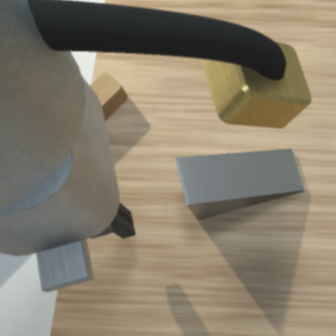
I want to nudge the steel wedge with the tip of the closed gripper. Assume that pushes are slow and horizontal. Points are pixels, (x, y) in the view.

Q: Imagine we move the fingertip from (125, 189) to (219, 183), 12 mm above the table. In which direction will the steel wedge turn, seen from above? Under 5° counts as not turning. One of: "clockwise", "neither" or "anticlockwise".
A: neither
